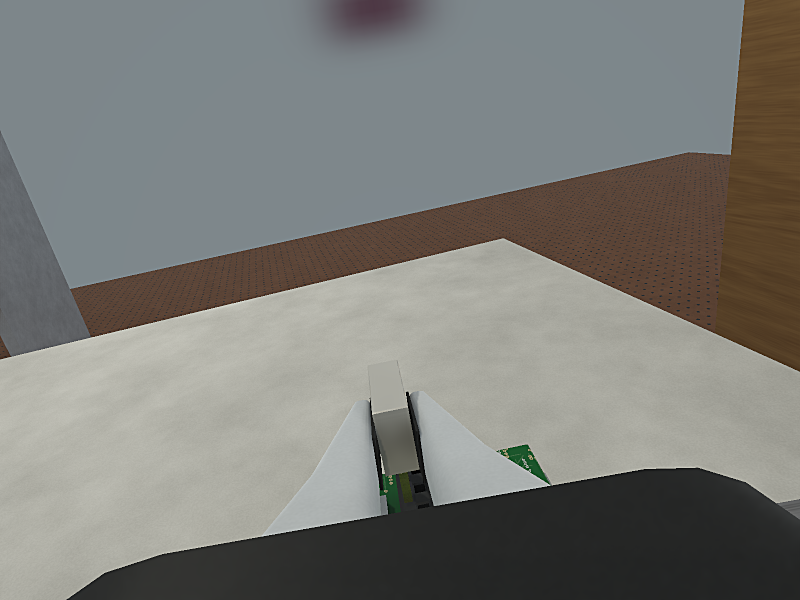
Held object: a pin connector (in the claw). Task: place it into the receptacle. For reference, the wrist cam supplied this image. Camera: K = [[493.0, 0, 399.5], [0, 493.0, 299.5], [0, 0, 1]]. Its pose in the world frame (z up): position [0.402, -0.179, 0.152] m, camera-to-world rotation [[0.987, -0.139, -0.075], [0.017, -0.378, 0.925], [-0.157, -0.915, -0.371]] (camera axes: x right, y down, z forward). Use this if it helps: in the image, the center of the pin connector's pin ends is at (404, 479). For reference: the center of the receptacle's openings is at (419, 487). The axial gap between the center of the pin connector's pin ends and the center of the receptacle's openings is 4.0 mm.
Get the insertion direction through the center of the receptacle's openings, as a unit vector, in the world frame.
[0.00, 0.00, -1.00]

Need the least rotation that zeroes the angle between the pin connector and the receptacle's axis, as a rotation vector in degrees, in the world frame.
[0, 0, 0]
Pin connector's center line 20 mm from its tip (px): (393, 423)
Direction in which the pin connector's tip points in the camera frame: [0.16, 0.92, 0.37]
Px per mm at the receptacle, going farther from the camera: 2.4
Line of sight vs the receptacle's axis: 47°
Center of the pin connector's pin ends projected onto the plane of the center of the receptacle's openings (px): (407, 489)
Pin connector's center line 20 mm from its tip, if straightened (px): (393, 423)
